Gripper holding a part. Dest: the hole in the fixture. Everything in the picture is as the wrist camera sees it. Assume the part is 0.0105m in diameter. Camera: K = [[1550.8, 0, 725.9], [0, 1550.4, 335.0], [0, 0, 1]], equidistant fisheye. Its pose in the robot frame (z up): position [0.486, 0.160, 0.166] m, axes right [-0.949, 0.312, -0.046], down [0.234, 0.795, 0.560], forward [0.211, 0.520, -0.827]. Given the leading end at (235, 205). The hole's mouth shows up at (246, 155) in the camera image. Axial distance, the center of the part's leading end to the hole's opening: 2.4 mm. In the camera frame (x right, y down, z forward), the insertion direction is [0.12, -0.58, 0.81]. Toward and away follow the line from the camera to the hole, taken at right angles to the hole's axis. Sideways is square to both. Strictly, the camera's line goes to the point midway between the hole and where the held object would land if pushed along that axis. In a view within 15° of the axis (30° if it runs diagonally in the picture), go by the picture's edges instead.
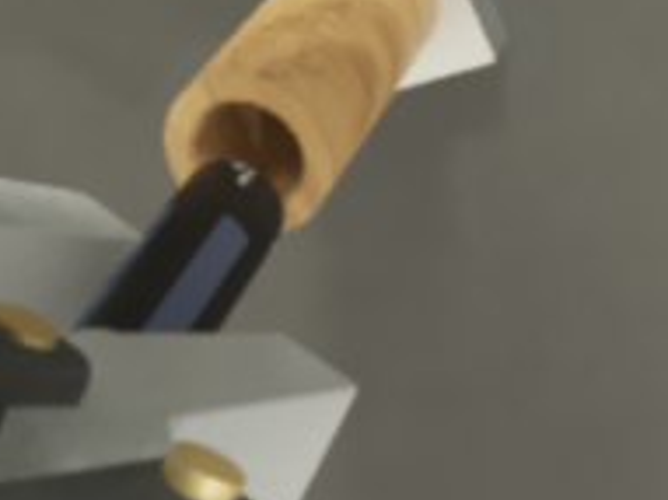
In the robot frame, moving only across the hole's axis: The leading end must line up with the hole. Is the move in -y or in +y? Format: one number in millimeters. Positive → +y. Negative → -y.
-3.6

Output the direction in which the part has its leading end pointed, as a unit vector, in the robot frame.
[-0.08, 0.00, -1.00]

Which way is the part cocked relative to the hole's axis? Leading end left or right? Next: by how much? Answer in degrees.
0°

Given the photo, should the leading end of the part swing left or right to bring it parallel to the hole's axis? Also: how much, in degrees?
0°

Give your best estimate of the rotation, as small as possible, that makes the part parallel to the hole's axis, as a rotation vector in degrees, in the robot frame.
[0, 0, 0]

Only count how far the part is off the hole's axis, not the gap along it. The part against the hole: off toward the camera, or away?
away

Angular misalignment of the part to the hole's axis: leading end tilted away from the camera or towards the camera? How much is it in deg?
0°

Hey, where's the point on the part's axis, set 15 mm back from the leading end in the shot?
(172, 293)

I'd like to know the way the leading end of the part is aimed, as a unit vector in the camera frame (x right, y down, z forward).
[0.12, -0.58, 0.81]

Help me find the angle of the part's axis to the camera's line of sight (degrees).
39

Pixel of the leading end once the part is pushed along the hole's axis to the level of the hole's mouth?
(244, 192)

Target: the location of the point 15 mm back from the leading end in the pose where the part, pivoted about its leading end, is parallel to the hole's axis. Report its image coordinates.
(172, 293)

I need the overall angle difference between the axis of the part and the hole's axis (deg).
0
